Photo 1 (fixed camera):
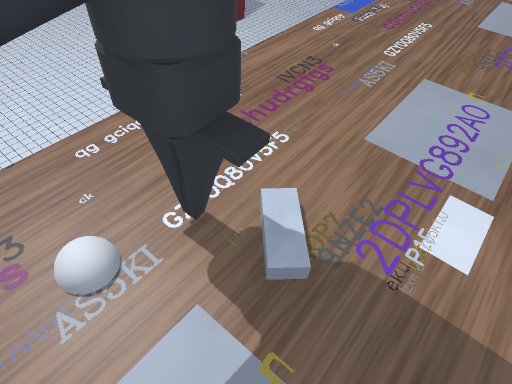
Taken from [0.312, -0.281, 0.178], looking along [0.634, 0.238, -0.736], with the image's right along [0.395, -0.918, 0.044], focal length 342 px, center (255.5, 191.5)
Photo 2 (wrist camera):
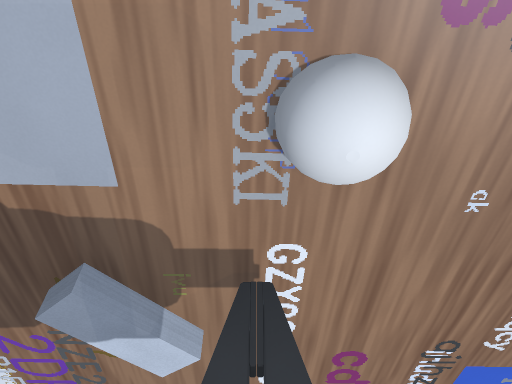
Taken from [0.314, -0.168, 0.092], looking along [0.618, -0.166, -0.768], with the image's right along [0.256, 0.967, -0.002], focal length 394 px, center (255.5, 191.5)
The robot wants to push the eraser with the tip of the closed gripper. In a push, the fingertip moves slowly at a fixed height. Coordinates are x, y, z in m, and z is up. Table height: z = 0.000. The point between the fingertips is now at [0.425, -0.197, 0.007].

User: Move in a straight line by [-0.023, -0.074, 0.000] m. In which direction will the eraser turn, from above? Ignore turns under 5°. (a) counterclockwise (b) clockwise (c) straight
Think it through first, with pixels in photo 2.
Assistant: The push goes from [256, 287] to [33, 280].
In photo 2, it goes mostly left.
The center of mass is at [126, 325].
The push's line passes above the center of mass.
Pushing left, above the center of mass, turns it counterclockwise.
Answer: a

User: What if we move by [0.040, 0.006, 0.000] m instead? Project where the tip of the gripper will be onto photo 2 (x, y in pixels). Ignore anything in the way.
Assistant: [294, 343]
